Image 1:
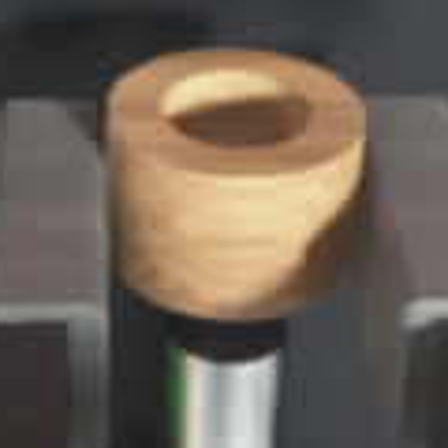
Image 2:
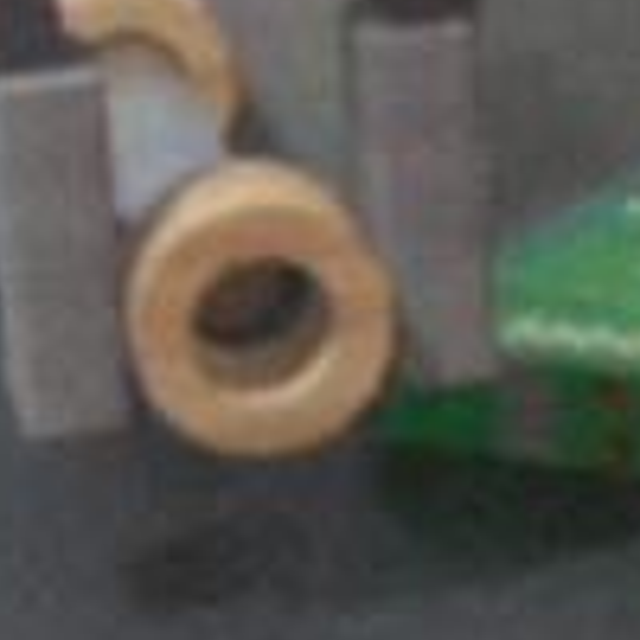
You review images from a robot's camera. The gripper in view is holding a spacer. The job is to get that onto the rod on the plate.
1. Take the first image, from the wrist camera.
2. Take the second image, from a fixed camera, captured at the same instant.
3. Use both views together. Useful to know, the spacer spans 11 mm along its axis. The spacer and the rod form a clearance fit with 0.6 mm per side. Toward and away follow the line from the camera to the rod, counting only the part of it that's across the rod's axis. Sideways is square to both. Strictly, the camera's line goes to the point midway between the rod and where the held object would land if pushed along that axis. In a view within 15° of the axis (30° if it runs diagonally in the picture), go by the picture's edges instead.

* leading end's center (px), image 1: (227, 247)
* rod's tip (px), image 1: (227, 326)
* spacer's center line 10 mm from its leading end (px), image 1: (235, 127)
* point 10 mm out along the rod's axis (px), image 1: (232, 216)
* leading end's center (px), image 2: (239, 280)
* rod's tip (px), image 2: (217, 267)
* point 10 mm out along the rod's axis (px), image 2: (239, 310)
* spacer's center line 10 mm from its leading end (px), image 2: (260, 323)
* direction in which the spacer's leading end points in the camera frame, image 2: [-0.15, -0.31, 0.94]
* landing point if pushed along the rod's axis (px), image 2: (221, 244)
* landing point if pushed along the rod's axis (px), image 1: (223, 340)
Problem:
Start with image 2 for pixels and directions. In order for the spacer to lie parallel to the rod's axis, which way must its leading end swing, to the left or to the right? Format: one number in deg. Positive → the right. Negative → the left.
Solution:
-0.8
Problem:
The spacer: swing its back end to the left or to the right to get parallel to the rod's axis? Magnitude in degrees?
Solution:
right, 0.8°
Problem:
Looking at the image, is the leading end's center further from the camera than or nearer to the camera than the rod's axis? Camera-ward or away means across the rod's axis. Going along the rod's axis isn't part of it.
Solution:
nearer
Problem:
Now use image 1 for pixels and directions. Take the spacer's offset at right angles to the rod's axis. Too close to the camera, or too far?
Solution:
Too close.
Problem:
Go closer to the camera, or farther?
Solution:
Farther.
